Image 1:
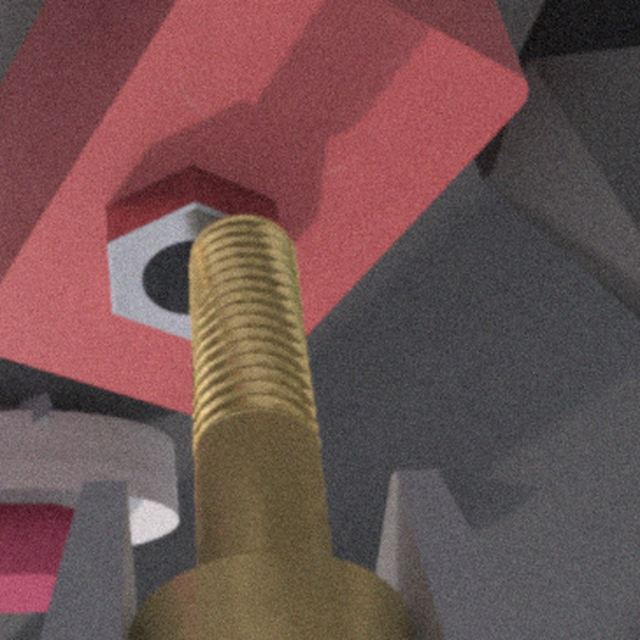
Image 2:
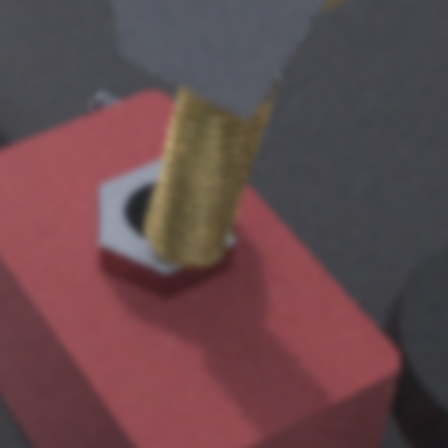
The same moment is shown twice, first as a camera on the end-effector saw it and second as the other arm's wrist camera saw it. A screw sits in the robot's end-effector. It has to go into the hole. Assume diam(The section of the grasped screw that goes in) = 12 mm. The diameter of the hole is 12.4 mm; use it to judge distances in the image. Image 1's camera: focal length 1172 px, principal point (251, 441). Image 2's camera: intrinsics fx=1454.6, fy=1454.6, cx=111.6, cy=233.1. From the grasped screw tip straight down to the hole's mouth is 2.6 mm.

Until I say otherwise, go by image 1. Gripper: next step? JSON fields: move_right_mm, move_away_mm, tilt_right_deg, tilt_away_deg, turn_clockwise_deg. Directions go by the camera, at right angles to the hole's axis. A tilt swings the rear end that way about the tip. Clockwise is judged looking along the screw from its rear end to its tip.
{"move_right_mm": -5.6, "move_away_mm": 5.4, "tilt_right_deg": 2, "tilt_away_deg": 8, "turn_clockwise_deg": 0}
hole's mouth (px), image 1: (195, 278)
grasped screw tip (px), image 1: (242, 256)
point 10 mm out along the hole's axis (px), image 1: (201, 343)
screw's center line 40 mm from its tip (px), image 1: (262, 533)
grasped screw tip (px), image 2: (186, 237)
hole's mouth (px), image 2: (165, 211)
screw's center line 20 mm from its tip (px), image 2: (213, 138)
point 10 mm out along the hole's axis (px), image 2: (167, 163)
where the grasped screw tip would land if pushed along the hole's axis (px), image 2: (185, 249)
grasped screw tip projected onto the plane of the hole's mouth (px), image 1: (240, 239)
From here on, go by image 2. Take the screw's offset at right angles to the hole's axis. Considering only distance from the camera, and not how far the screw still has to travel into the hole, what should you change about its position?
Move it farther from the camera
